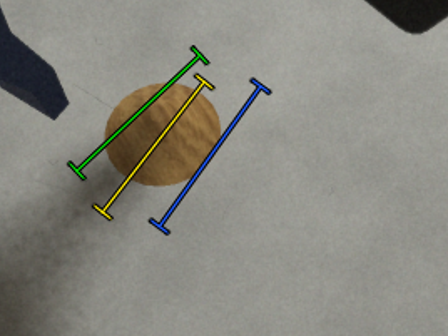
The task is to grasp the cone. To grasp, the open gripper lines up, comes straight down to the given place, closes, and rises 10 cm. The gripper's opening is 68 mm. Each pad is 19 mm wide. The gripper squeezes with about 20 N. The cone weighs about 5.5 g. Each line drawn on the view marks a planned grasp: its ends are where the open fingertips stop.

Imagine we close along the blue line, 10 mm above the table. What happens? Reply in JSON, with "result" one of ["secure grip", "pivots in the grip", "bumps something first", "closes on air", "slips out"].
{"result": "closes on air"}
